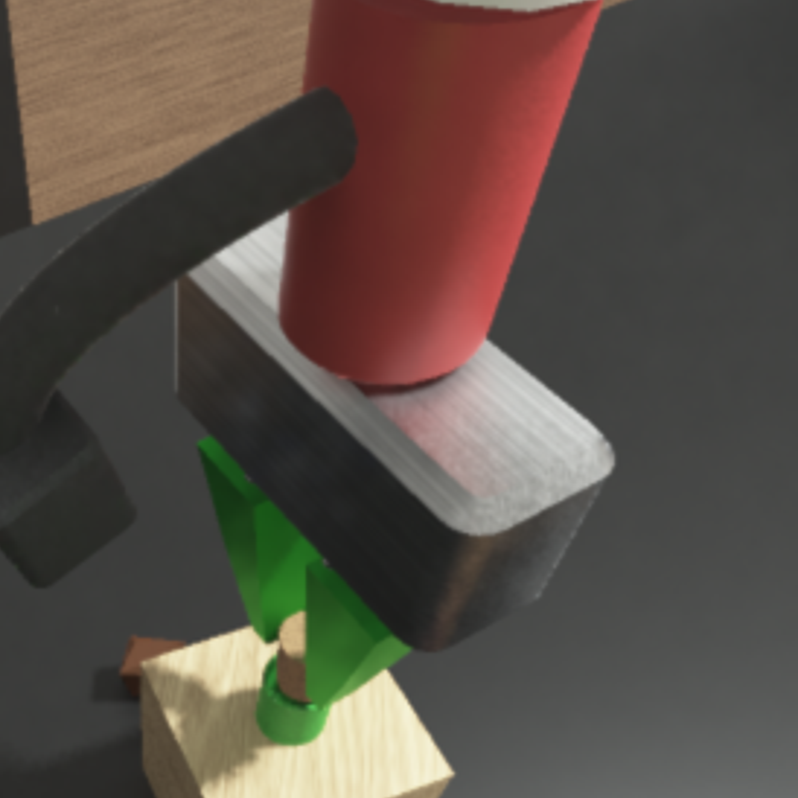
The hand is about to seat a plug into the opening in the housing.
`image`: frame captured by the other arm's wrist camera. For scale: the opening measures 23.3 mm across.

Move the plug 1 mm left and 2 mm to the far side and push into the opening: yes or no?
No. Tilt the plug's top 3° to the near side, pivoting on its bottom. Then make that move, and push it straight in.
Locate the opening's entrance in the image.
[300, 677]
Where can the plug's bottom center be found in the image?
[303, 679]
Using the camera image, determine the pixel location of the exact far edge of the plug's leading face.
[309, 659]
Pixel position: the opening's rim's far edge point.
[307, 651]
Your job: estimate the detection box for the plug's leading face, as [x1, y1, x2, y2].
[277, 658, 330, 701]
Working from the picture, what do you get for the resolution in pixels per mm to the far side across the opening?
2.4
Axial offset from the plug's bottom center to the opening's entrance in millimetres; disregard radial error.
2 mm
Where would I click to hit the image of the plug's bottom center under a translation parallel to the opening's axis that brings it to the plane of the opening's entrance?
[303, 682]
